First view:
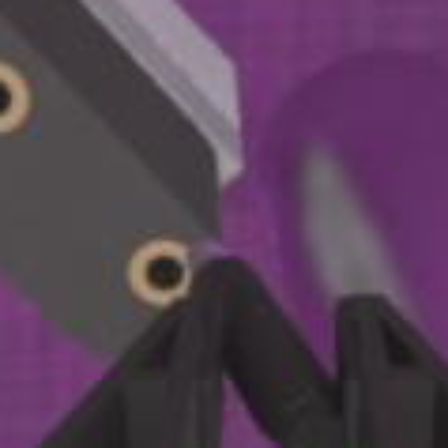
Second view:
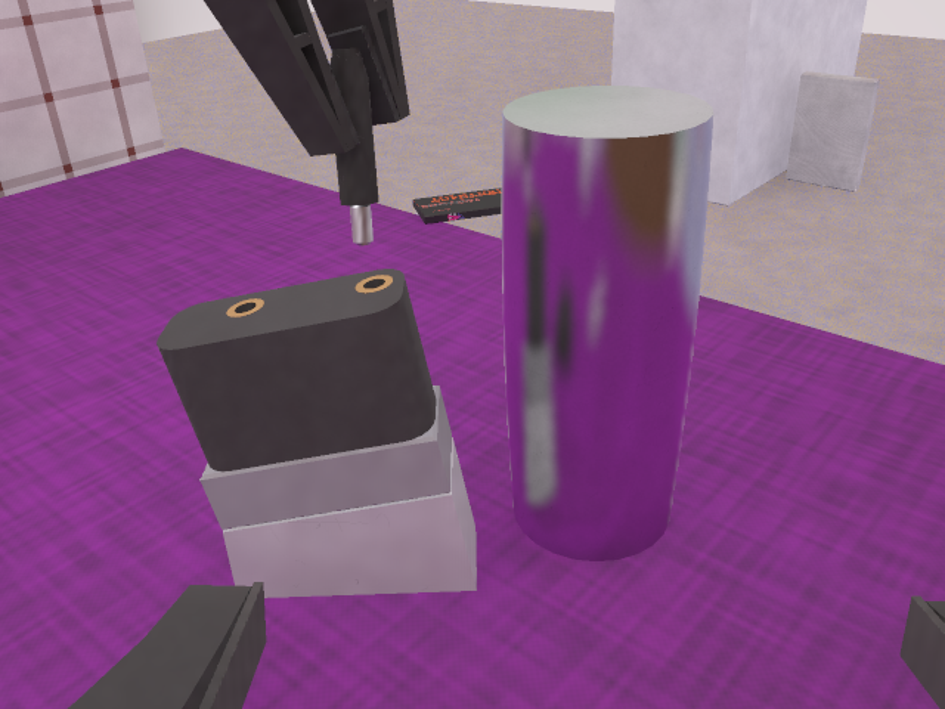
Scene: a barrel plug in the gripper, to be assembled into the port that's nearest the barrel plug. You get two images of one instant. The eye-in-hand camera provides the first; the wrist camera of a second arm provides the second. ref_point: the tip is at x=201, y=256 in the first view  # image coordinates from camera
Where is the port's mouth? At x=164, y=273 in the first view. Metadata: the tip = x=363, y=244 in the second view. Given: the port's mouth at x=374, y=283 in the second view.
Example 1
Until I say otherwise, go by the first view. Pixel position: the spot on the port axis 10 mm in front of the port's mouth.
x=163, y=305
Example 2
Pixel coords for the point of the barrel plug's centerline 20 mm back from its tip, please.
x=242, y=321
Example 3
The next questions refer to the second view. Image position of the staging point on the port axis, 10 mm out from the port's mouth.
x=364, y=249
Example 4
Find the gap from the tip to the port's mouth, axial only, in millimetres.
8.2
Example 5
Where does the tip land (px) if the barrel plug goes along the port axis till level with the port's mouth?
x=371, y=272
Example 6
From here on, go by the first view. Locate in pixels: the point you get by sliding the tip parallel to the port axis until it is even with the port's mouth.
x=201, y=231
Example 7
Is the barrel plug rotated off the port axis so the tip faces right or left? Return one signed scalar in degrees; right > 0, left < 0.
-14
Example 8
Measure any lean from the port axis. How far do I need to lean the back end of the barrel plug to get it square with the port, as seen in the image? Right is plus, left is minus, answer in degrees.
-14°
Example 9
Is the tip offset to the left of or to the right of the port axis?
Right
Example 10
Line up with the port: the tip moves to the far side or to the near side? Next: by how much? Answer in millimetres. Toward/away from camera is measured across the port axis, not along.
6.6 mm to the far side
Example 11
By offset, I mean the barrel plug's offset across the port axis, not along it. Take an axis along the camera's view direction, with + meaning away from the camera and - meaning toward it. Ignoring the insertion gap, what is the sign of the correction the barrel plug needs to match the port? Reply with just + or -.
+
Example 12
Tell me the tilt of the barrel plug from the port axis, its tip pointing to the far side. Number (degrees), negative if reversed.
2
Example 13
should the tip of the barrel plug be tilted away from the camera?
no
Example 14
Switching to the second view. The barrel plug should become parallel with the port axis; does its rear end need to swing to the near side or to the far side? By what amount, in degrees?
10° to the near side
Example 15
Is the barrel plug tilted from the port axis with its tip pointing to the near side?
Yes
